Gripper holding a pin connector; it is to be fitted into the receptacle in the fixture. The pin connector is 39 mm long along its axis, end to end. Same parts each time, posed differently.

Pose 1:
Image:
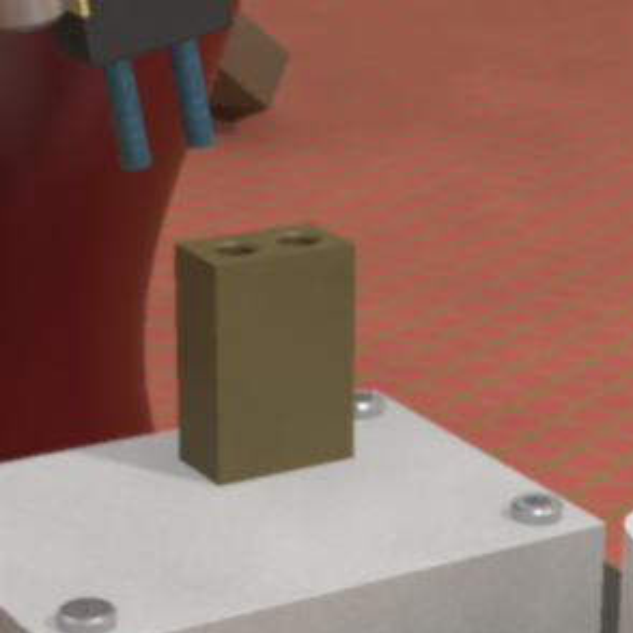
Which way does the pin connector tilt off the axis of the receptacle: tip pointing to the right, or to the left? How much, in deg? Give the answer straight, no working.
9° right
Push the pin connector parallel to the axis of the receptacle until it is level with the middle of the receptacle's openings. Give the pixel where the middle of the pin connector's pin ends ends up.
[170, 240]

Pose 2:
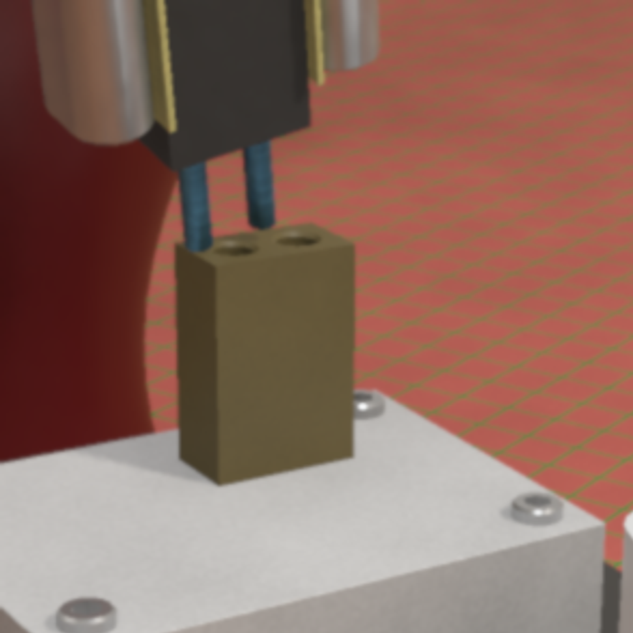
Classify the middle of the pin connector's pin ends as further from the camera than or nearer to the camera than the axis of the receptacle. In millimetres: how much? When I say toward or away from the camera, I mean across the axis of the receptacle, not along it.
1 mm nearer
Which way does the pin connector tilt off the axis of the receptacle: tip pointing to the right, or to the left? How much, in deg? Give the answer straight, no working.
3° right
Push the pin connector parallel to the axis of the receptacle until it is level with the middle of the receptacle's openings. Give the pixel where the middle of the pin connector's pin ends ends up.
[230, 244]

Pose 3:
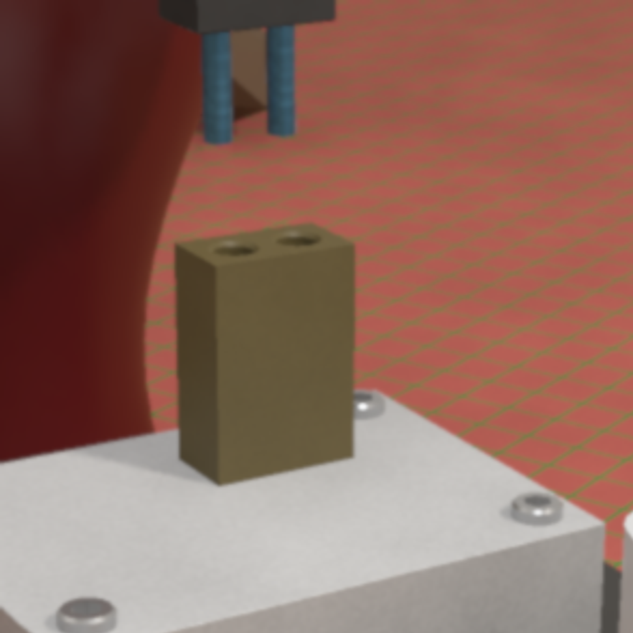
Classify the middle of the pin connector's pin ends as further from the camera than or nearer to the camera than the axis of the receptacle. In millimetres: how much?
3 mm further
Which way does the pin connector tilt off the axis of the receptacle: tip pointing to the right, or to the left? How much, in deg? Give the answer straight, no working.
0°
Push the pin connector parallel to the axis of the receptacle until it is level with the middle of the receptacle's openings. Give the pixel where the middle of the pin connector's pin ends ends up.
[250, 235]
